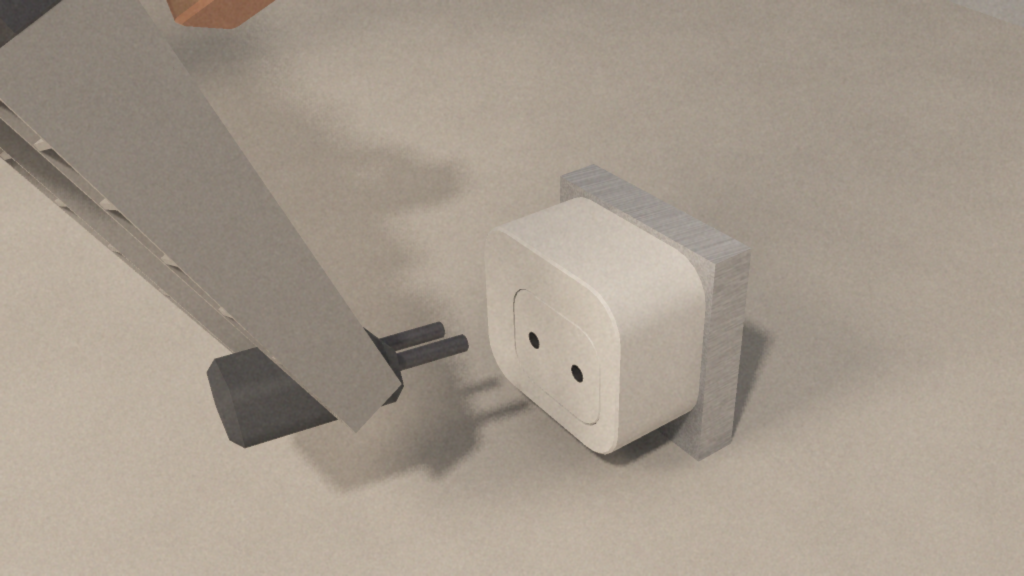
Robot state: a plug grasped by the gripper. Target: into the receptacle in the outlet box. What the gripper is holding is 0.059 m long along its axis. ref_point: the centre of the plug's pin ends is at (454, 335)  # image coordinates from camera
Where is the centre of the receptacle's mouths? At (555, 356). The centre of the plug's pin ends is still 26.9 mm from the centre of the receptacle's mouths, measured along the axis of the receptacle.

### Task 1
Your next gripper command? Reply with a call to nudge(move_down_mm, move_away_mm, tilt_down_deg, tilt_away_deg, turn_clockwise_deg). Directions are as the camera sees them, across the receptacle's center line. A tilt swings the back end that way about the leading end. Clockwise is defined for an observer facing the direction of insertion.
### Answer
nudge(15.5, 5.0, 7, -9, 22)
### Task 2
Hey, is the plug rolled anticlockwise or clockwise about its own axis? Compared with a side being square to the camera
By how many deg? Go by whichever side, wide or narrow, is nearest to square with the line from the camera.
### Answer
15 degrees clockwise
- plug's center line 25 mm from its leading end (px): (358, 363)
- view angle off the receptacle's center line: 61 degrees
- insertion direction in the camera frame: [0.82, -0.33, 0.47]
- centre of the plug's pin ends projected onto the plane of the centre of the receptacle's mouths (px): (540, 299)
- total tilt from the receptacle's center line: 11 degrees
